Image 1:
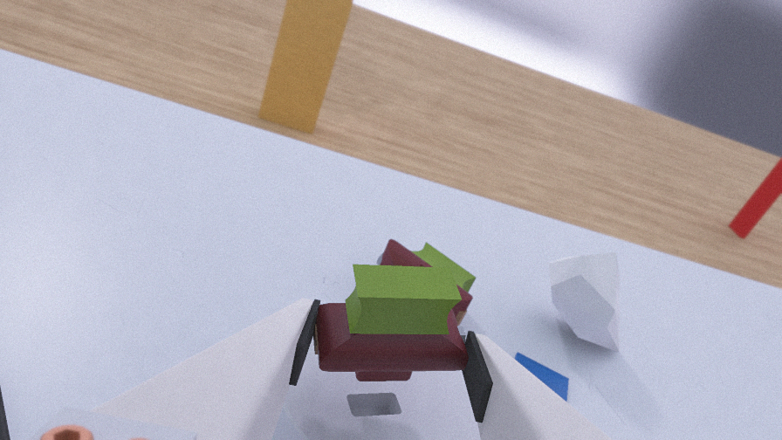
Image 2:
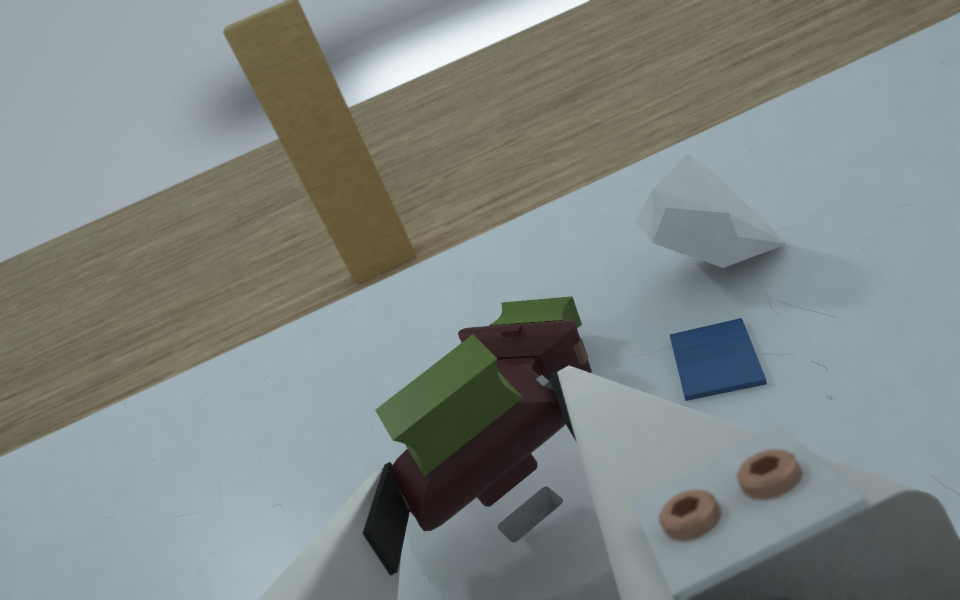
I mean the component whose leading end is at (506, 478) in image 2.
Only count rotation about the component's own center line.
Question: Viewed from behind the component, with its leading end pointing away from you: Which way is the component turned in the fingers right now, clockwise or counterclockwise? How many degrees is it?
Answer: counterclockwise, 15°
